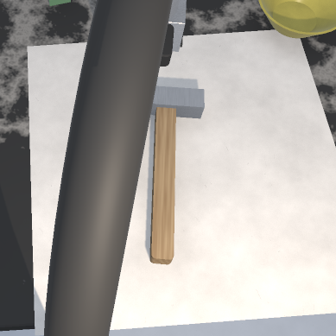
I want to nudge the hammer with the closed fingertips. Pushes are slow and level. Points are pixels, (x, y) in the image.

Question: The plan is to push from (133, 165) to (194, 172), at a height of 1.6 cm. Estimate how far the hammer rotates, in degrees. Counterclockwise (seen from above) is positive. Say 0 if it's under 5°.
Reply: 33
